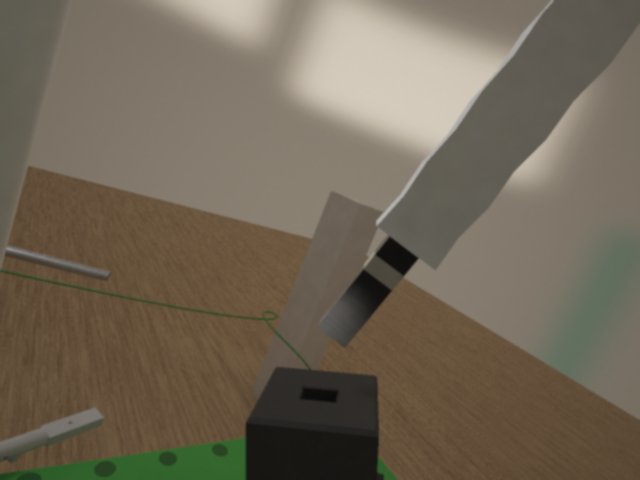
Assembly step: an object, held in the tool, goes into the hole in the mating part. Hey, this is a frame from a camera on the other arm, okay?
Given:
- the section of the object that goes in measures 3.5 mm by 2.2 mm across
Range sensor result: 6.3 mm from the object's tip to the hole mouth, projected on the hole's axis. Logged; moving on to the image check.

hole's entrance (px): (319, 393)
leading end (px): (332, 333)
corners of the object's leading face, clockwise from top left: (320, 319), (346, 339), (344, 348), (317, 327)
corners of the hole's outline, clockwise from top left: (303, 386), (338, 389), (336, 401), (299, 398)
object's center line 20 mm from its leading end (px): (458, 177)
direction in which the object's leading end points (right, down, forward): [-0.59, 0.78, 0.21]
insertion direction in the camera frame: [-0.03, 0.99, 0.14]
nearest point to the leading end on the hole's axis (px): (321, 336)
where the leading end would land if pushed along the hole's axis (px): (330, 389)
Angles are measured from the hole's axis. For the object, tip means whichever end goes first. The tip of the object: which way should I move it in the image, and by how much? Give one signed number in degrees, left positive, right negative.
-34°
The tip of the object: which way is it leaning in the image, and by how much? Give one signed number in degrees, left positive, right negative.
34°
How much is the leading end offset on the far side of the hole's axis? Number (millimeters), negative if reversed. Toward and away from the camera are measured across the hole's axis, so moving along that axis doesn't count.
0.9
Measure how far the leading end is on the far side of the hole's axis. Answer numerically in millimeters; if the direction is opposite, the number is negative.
0.9
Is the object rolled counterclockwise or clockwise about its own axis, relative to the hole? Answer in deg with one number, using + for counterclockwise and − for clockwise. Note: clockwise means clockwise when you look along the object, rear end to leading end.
0
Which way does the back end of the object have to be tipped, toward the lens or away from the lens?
Away from the lens
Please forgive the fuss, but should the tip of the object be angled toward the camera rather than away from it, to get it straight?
Yes
